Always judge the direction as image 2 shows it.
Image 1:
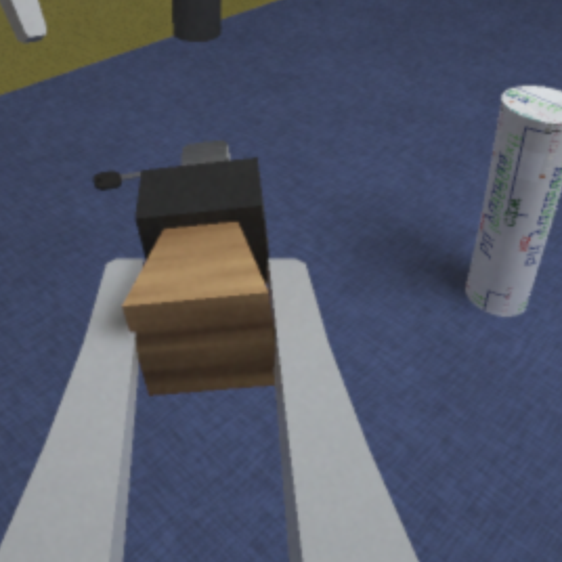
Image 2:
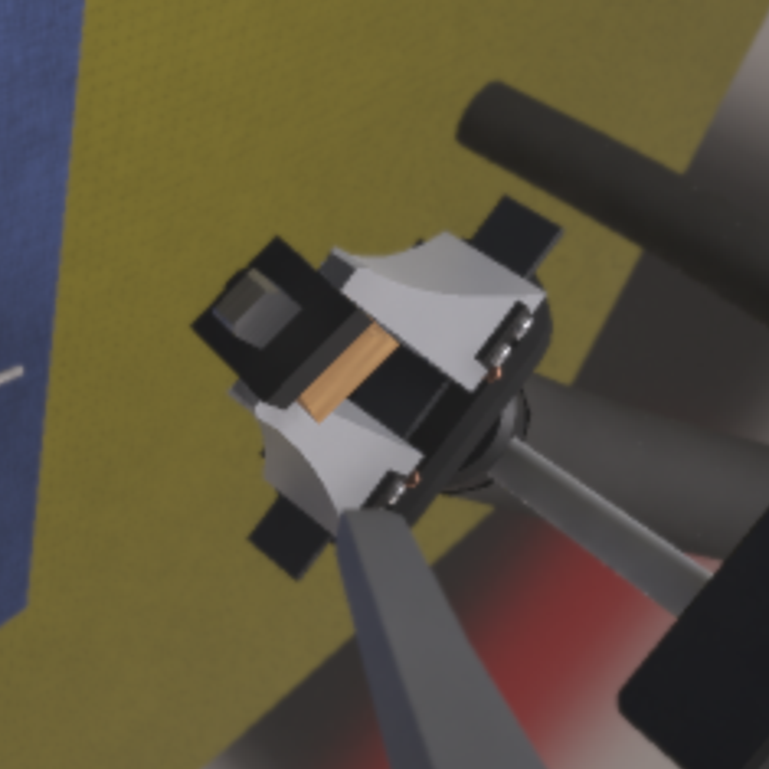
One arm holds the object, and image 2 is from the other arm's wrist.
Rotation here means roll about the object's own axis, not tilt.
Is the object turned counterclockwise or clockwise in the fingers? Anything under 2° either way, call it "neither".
Clockwise
